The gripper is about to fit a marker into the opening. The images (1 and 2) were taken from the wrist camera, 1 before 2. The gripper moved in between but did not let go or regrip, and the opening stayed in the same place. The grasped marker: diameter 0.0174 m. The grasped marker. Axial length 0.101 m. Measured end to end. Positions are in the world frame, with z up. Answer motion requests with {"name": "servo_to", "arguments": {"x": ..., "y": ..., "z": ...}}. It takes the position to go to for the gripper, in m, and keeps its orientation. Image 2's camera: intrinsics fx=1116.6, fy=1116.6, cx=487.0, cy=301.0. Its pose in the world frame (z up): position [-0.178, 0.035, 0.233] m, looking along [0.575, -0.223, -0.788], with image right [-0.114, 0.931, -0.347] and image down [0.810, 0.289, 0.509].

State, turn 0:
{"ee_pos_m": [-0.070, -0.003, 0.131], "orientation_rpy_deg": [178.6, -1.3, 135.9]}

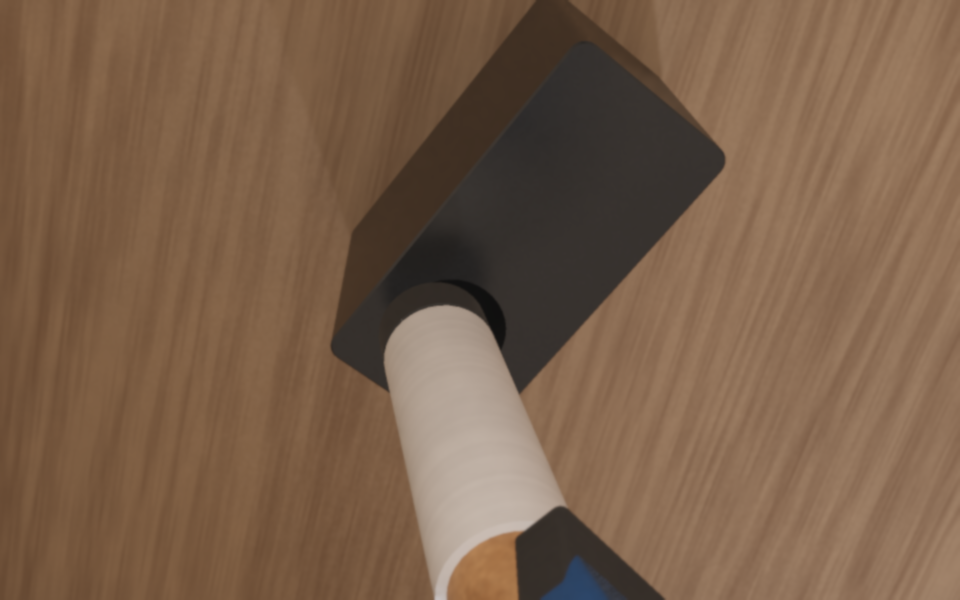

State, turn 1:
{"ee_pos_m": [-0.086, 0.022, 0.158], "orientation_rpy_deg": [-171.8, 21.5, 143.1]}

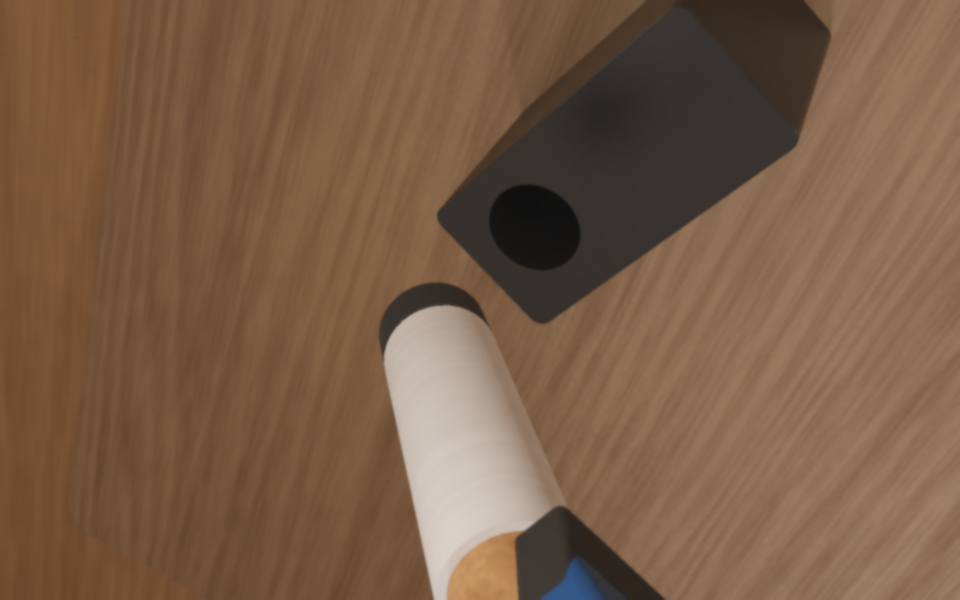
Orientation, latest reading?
[-171.8, 21.5, 143.1]

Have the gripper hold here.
{"name": "servo_to", "arguments": {"x": -0.086, "y": 0.022, "z": 0.158}}
